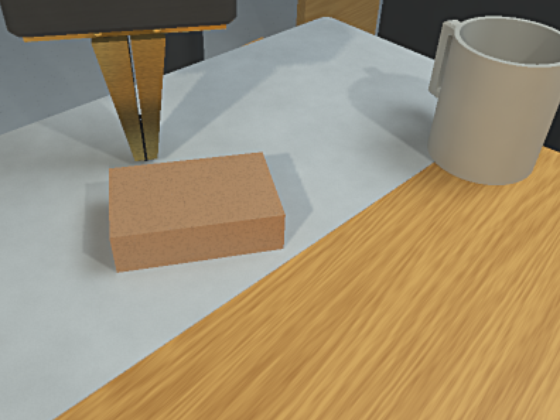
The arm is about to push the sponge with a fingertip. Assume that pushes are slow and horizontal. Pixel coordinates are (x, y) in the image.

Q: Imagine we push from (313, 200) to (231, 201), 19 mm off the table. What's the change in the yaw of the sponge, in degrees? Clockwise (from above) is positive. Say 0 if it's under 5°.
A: 0
